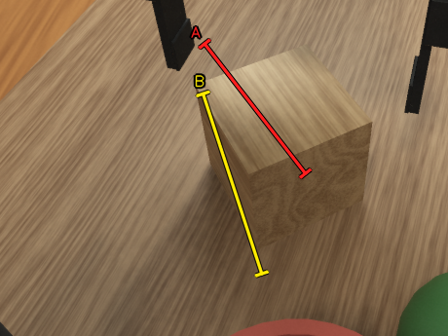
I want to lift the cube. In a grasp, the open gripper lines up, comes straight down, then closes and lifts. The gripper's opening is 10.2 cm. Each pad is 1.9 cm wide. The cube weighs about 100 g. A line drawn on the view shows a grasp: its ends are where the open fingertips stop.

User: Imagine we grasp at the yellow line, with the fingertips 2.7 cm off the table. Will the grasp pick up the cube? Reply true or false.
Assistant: true
